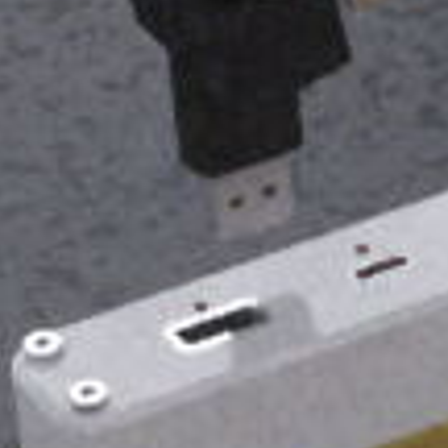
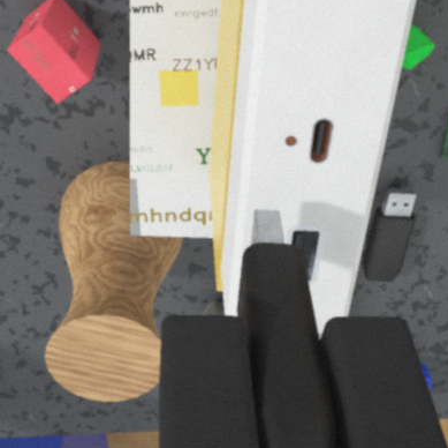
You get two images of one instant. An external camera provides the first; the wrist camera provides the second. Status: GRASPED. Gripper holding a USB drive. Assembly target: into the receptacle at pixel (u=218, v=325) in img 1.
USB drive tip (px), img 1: [249, 225]
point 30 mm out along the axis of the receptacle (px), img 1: [201, 143]
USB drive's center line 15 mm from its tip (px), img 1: [239, 133]
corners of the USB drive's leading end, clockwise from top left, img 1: [205, 231], [279, 205], [294, 218], [220, 244]
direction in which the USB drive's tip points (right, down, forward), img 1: [0.13, 0.87, 0.48]
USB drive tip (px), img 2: [263, 236]
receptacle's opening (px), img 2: [302, 256]
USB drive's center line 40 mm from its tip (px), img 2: [286, 432]
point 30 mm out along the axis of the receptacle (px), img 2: [333, 380]
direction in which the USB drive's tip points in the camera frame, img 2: [0.06, -0.49, 0.87]
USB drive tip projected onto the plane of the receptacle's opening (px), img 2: [259, 210]
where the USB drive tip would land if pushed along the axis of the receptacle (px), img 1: [254, 271]

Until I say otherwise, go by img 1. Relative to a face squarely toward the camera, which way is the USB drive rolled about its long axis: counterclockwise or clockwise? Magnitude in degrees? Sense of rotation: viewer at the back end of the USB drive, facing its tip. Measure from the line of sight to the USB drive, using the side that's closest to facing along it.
counterclockwise, 25 deg

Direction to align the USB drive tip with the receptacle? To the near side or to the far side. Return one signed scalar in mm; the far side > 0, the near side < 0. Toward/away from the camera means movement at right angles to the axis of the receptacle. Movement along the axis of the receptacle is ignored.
-13.2

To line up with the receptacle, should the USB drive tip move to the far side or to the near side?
near side

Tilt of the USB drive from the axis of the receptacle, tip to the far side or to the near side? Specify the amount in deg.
near side, 2 deg

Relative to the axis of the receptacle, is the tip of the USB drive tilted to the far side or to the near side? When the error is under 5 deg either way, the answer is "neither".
neither

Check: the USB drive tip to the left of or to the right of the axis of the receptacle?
right

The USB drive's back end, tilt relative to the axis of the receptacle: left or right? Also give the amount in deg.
left, 1 deg
